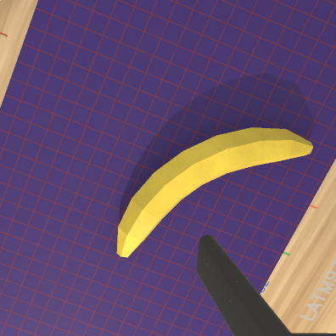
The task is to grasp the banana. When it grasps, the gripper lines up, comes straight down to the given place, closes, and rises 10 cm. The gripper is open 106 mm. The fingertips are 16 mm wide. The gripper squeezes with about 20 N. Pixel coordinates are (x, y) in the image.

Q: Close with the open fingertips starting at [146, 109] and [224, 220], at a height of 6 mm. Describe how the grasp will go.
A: It's held firmly, and lifts cleanly.
